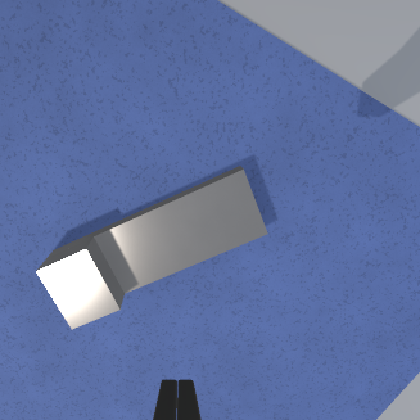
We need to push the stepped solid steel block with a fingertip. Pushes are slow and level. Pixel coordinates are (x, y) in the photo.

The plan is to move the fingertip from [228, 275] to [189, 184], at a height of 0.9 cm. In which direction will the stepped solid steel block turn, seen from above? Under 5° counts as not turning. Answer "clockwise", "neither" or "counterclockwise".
counterclockwise

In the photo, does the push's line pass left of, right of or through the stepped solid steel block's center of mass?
Right of it

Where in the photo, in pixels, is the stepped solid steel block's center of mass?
[135, 254]

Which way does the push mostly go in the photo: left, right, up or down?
up
